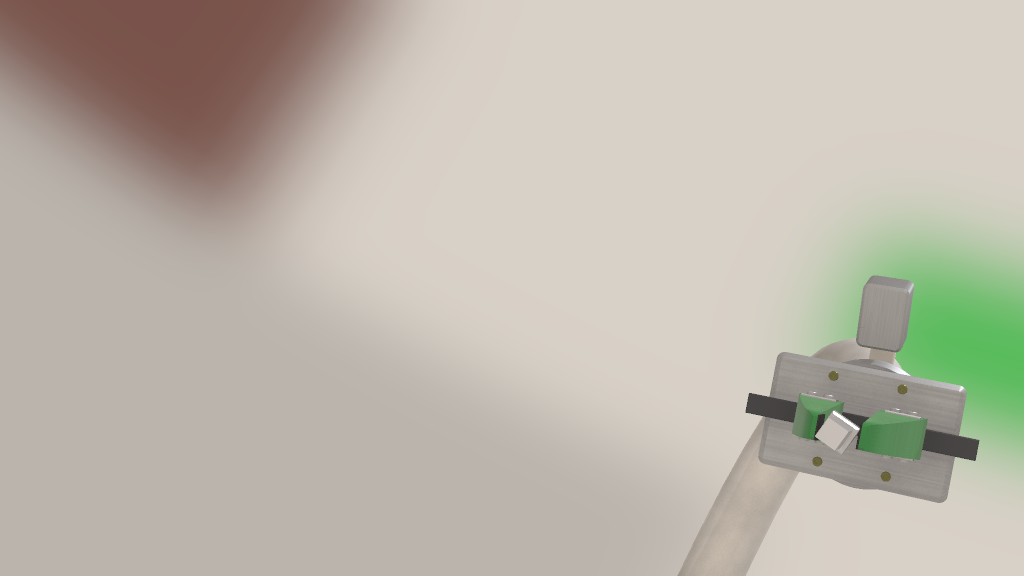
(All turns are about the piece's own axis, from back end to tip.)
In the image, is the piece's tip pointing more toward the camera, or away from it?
toward

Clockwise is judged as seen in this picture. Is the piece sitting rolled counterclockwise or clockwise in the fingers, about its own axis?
clockwise

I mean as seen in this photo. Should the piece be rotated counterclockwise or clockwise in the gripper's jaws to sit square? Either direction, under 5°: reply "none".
counterclockwise

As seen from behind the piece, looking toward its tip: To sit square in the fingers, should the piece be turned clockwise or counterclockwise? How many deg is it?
clockwise, 24.1°

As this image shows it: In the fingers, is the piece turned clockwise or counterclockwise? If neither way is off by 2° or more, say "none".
clockwise
